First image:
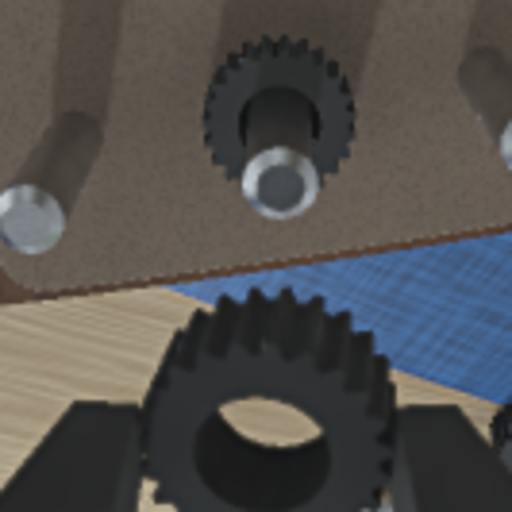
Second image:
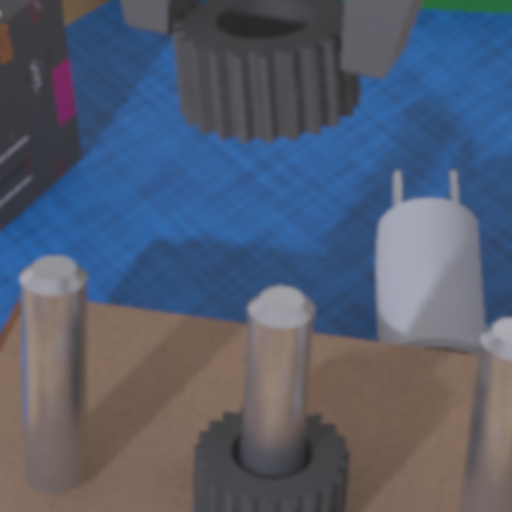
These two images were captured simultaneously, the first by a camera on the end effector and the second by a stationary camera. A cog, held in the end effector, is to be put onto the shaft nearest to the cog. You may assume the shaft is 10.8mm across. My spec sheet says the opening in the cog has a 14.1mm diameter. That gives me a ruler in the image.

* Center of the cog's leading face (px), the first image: (276, 393)
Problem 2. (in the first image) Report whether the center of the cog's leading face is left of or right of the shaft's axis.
Left
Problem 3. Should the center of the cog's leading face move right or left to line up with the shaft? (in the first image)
Right
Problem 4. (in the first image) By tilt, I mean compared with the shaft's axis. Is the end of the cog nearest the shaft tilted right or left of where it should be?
right
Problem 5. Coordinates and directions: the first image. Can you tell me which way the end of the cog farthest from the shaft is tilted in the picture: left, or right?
Left
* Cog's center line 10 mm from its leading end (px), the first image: (265, 441)
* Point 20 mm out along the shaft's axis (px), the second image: (288, 193)
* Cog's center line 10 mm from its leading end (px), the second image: (266, 39)
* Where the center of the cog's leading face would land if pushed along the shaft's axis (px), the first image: (275, 250)
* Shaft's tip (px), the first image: (280, 188)
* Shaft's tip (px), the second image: (282, 299)
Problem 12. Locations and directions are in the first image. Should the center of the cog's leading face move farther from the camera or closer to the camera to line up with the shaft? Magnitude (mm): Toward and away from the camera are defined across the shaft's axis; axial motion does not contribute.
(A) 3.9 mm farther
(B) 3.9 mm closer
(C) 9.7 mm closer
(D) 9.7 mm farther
C
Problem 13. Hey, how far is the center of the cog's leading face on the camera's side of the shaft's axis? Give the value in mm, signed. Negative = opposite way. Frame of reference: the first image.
-9.7
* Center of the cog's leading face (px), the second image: (270, 101)
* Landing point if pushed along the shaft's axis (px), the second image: (257, 331)
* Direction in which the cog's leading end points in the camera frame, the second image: [0.04, 0.91, 0.42]
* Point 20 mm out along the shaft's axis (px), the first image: (281, 241)
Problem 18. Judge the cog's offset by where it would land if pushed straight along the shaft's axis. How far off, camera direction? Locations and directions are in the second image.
9.1 mm too close to the camera.
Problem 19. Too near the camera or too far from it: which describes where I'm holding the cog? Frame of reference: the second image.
Too near the camera.
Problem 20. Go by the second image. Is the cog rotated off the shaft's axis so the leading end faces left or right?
Right
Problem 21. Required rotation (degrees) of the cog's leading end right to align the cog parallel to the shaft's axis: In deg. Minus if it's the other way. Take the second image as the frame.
-7
